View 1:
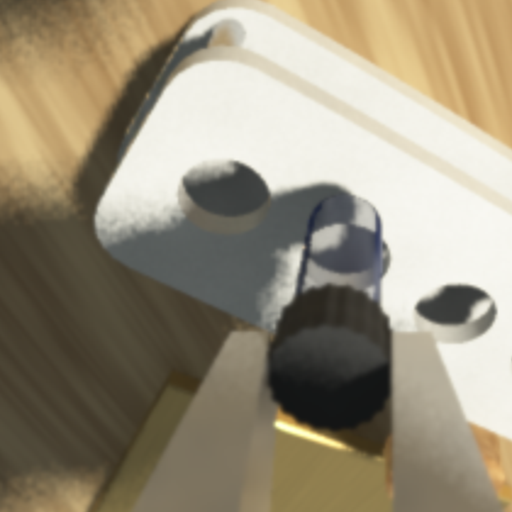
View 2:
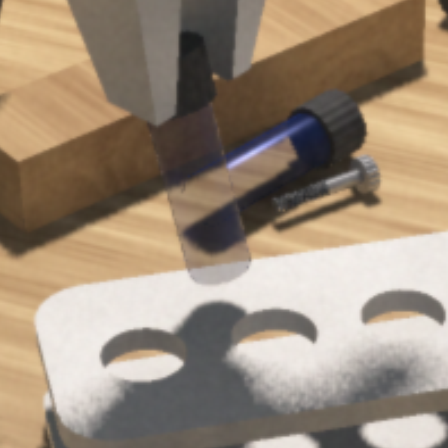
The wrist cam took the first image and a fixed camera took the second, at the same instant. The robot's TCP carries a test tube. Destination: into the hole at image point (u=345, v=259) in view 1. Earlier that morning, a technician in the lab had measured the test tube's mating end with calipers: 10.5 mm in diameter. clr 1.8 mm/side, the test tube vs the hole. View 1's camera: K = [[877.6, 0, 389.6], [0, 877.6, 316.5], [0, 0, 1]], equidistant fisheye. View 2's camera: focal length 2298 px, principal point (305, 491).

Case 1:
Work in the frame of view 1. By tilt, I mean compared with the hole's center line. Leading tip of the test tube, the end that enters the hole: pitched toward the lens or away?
Away
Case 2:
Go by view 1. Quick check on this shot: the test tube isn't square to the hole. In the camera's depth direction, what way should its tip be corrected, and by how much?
Toward the camera, 14°
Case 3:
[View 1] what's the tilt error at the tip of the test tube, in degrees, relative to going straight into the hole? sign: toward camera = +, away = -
-14°
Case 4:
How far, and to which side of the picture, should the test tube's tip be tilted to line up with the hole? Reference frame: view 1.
2° to the left
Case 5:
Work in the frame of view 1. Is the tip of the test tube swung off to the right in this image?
Yes.
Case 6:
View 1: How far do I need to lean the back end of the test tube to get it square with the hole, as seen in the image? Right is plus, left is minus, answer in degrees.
2°
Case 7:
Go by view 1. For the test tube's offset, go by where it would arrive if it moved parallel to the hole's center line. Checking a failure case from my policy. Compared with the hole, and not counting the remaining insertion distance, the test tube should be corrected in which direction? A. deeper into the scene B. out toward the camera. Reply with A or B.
A
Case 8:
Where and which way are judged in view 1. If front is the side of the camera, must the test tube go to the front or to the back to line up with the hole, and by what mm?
To the back, 11.9 mm.
